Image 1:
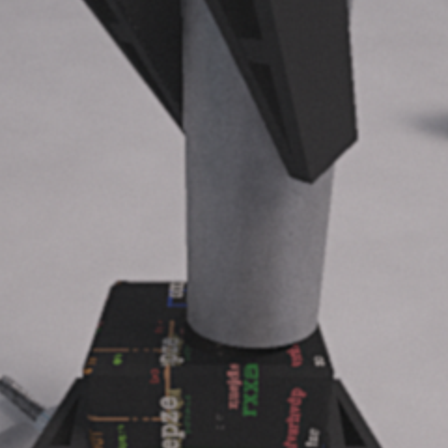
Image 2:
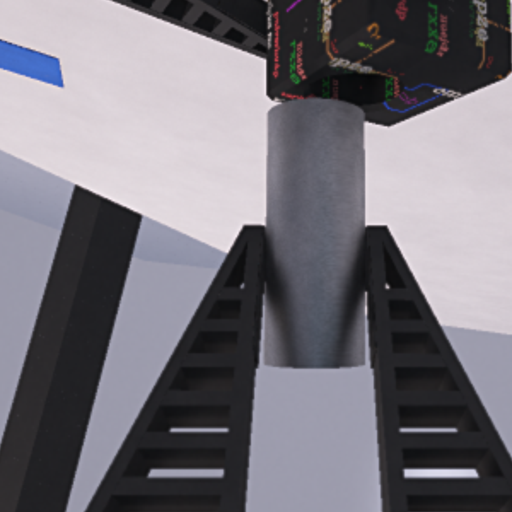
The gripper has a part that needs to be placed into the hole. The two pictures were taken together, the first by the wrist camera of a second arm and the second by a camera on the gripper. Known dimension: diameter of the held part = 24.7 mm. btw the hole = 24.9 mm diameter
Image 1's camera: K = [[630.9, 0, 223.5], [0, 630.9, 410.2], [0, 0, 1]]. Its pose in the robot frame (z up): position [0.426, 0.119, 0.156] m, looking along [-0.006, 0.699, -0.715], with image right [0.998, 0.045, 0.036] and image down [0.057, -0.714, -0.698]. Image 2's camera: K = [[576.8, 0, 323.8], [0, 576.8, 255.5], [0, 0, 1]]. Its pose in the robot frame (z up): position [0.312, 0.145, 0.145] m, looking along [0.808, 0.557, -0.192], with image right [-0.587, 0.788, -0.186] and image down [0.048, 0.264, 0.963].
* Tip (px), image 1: (252, 316)
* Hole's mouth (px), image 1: (239, 325)
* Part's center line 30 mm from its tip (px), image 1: (260, 148)
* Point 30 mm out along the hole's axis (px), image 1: (244, 178)
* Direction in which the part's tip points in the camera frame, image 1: [-0.02, 0.83, 0.56]
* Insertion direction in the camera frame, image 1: [-0.02, 0.83, 0.56]
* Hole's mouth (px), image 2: (356, 94)
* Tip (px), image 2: (316, 116)
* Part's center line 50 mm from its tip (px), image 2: (314, 314)
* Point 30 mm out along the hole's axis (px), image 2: (356, 207)
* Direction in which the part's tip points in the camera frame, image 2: [0.00, -1.00, 0.10]
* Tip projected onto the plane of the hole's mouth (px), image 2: (316, 87)
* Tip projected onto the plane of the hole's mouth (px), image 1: (250, 351)

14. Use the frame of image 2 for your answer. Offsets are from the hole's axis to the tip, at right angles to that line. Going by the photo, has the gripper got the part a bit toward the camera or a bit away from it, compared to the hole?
A bit toward the camera, 4.9 mm.

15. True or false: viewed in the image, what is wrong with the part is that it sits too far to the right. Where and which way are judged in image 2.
False

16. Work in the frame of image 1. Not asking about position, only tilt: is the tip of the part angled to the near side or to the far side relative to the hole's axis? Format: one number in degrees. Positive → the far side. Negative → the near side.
0
